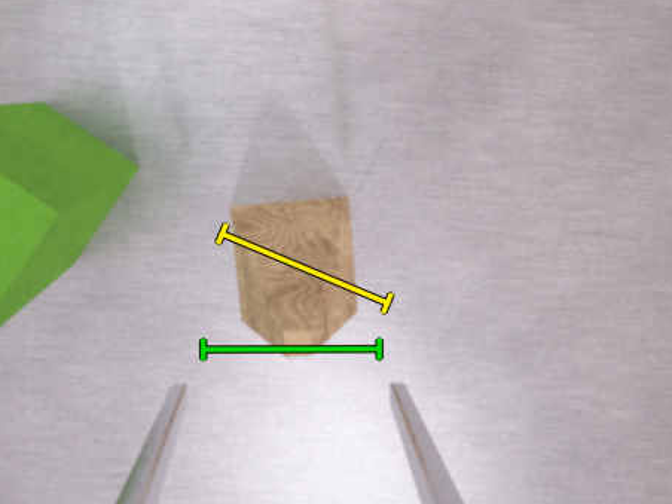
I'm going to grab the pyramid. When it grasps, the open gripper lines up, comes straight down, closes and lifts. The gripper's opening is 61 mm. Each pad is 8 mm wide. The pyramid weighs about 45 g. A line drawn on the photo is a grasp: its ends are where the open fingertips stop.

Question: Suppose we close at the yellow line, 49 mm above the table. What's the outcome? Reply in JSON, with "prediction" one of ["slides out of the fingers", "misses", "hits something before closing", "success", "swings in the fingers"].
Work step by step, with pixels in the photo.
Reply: Open fingertips: [222, 233] and [387, 303]
Way in: clear.
The fingers overlap it by 9 mm from their tips.
They meet a corner or a slope.
That's too steep for friction to hold.
Answer: {"prediction": "slides out of the fingers"}
